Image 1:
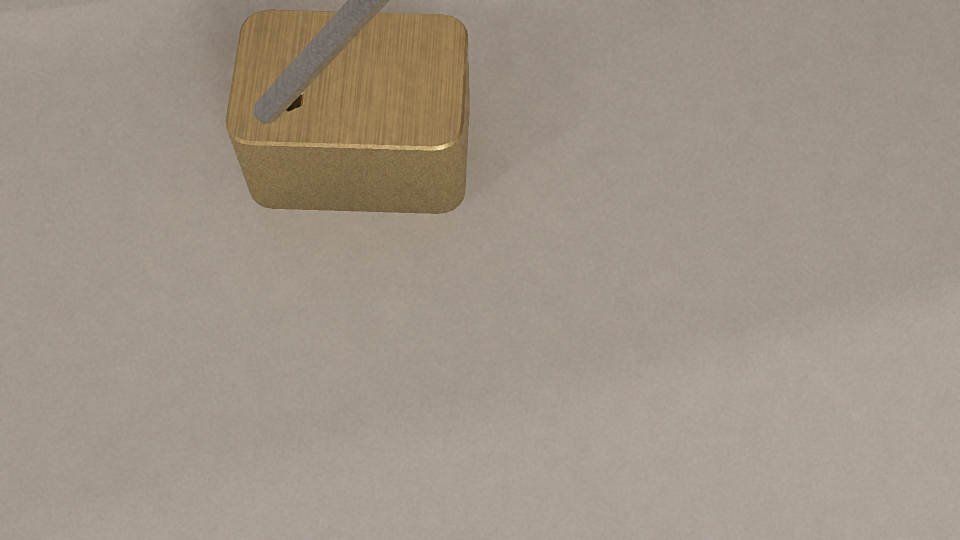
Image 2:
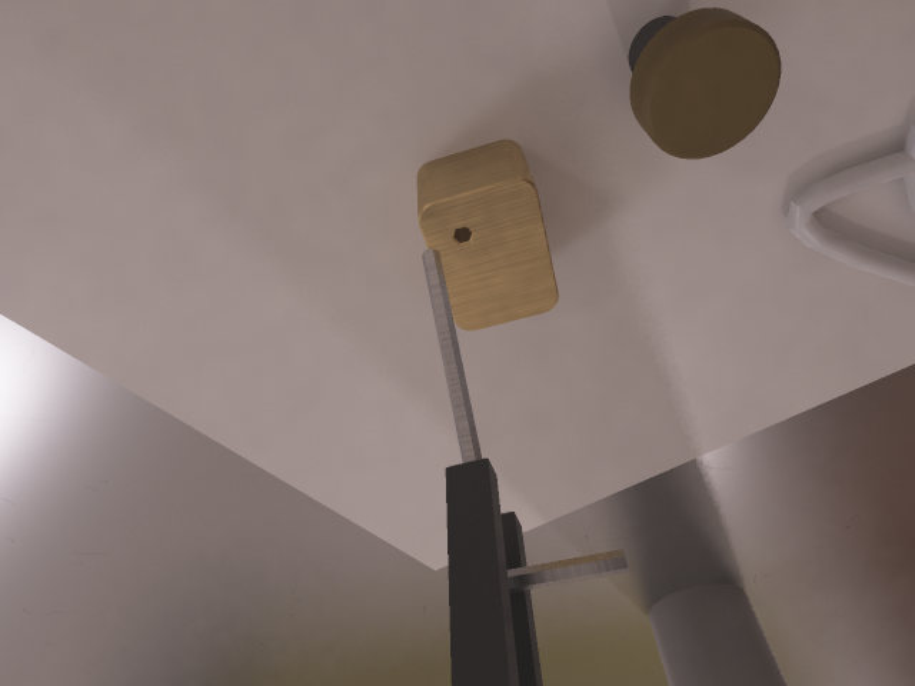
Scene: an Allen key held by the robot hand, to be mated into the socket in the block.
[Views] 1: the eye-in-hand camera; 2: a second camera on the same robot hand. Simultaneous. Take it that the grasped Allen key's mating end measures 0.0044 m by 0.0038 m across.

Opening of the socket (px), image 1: (289, 98)
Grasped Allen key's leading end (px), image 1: (263, 113)
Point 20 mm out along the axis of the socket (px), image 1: (270, 26)
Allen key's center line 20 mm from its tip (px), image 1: (317, 56)
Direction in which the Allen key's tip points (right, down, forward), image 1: [-0.55, 0.34, 0.76]
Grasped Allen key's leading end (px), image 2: (430, 252)
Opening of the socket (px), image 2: (463, 235)
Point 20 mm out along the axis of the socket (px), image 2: (470, 283)
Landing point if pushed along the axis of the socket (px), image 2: (429, 236)
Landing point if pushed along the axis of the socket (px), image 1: (270, 136)
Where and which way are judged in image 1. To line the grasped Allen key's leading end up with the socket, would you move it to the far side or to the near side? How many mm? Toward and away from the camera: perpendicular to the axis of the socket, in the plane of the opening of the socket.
6.7 mm to the far side
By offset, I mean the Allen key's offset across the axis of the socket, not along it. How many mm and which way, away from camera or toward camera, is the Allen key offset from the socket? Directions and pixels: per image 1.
6.7 mm toward the camera.
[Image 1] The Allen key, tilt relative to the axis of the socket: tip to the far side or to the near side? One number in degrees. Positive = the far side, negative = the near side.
13
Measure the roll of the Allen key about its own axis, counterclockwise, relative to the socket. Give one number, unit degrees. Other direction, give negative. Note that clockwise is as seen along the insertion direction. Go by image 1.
3
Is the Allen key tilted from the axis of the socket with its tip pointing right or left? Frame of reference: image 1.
Left
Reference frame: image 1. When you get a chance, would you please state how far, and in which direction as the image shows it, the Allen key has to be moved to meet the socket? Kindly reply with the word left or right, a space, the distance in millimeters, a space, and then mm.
right 4.9 mm
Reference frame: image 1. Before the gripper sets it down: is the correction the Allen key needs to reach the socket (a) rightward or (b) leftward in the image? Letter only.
a
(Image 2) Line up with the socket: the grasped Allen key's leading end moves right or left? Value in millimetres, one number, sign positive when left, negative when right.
-8.2
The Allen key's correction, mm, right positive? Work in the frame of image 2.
8.2 mm
